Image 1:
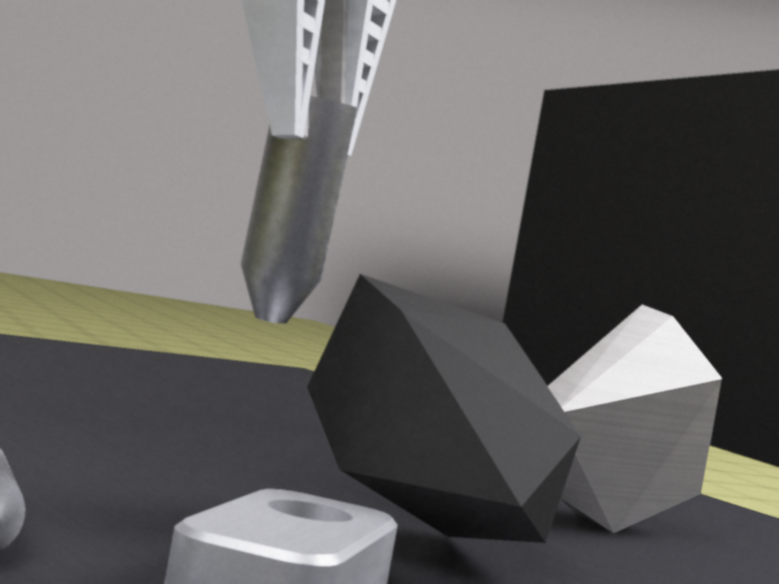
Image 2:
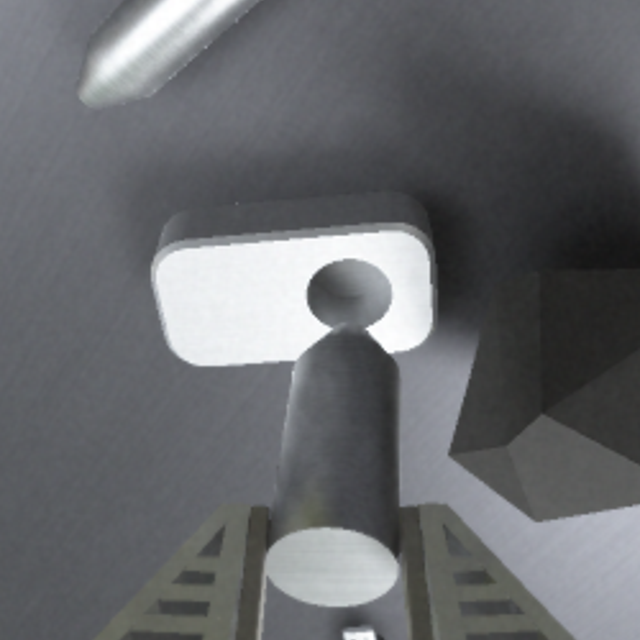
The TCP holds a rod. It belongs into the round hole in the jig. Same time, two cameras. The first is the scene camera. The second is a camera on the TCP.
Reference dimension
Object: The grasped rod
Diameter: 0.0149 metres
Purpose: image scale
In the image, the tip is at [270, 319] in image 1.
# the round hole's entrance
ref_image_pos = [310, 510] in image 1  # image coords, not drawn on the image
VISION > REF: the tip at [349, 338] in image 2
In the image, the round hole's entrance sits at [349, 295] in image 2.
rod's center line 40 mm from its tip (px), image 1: [316, 103]
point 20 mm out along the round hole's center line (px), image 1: [329, 401]
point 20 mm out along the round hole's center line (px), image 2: [350, 363]
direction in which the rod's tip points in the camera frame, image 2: [0.06, -0.57, 0.82]
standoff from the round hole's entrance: 32.3 mm
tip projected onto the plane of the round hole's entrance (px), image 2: [347, 228]
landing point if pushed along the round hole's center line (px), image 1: [240, 493]

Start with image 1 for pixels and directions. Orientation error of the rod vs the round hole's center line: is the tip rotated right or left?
left

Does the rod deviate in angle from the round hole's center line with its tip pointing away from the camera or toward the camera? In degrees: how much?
away, 5 degrees

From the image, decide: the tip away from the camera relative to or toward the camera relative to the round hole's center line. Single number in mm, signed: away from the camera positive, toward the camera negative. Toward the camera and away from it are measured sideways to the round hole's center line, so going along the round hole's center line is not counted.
4.9

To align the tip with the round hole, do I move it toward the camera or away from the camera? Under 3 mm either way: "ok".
toward
